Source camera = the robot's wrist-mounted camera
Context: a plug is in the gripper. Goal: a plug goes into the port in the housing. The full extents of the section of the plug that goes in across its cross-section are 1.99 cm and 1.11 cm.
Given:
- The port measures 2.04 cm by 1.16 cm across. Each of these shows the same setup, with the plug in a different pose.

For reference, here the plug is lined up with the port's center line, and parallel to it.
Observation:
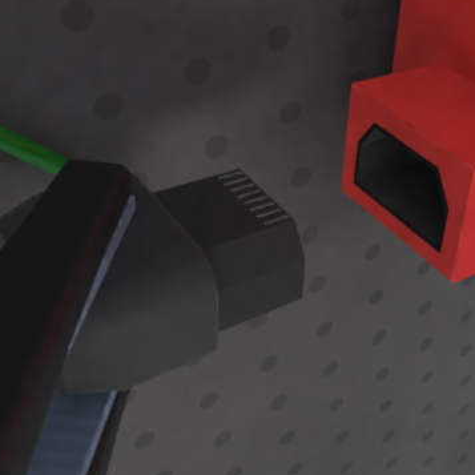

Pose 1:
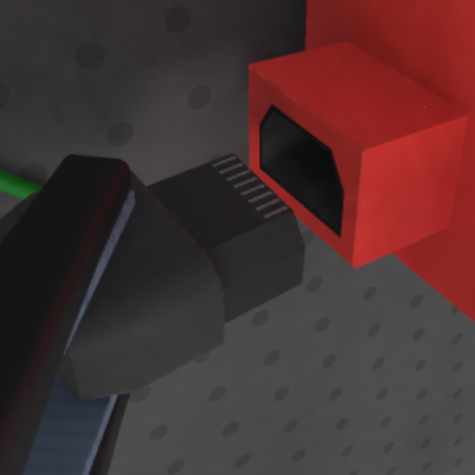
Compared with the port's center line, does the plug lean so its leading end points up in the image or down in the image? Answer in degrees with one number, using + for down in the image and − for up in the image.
-4

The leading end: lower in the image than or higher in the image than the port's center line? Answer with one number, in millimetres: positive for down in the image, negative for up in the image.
4.5

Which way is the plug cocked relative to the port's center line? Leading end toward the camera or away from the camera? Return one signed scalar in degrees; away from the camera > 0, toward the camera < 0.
0

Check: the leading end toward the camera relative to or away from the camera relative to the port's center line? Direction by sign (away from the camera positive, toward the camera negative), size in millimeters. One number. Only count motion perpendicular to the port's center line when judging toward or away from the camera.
-4.7

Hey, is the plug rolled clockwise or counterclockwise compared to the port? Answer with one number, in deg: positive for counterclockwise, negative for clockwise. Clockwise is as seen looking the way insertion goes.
-7
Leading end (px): (262, 210)
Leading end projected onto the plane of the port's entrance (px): (324, 188)

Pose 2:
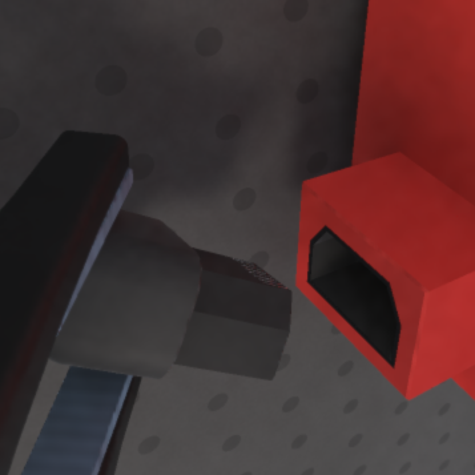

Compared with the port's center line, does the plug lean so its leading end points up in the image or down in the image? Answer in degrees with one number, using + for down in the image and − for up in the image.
31

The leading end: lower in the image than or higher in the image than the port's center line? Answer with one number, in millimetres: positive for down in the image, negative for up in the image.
-1.5

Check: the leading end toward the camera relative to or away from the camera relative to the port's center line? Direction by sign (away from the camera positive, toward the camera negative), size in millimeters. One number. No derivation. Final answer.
1.2

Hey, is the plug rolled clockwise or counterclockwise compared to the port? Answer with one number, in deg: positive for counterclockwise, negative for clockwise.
20
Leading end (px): (260, 315)
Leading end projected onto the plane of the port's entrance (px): (344, 280)
